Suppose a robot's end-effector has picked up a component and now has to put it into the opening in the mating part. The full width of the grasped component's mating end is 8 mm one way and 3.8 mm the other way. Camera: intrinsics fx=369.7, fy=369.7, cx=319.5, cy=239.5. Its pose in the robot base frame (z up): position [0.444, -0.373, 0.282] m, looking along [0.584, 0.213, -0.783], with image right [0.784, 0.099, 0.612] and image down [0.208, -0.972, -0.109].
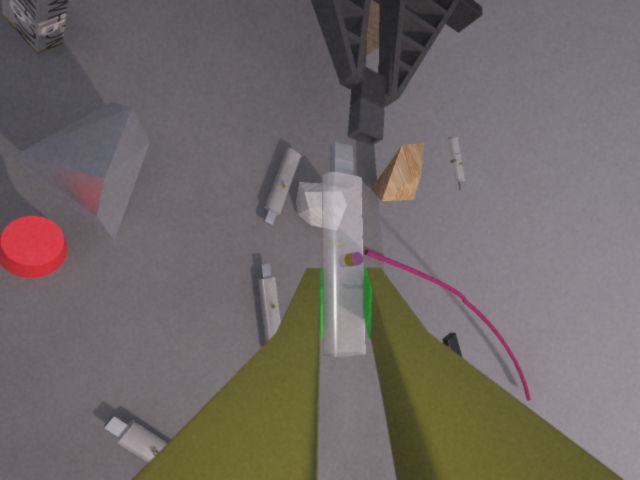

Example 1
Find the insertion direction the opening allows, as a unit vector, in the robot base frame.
[0.00, 1.00, -0.02]
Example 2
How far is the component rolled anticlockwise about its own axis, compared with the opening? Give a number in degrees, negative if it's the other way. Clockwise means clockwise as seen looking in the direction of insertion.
+1
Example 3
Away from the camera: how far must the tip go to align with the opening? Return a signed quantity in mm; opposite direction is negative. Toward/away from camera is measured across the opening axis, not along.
+7.7
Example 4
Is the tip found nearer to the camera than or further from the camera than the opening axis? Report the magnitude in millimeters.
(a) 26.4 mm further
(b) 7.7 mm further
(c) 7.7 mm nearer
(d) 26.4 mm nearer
c
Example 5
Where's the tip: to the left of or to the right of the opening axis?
Left
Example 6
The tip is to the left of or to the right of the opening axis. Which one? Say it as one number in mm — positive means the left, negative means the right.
+8.6
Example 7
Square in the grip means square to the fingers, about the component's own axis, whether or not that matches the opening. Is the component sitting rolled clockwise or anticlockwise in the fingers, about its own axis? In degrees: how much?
Clockwise, 31 degrees
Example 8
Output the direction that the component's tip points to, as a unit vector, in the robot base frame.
[-0.12, 0.99, -0.02]
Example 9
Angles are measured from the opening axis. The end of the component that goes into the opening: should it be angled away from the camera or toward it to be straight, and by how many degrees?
Away from the camera, 4°
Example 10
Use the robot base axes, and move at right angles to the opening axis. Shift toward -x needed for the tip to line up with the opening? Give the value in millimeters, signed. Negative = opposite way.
-11.5
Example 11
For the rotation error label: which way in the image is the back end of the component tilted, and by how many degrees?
Right, 5°
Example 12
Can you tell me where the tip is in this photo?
(341, 145)
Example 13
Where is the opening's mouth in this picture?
(365, 137)
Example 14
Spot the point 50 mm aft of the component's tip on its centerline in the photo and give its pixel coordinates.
(343, 286)
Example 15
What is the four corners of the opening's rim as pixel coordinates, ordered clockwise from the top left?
(351, 136), (359, 131), (378, 139), (370, 143)
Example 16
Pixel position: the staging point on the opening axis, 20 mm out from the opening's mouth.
(362, 186)
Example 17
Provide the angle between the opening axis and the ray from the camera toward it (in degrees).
61 degrees
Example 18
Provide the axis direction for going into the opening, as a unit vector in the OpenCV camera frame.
[0.09, -0.97, 0.23]
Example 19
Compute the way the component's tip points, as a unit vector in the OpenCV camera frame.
[-0.01, -0.99, 0.16]
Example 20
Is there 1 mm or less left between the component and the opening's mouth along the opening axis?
No
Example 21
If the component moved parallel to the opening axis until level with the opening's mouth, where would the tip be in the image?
(342, 125)
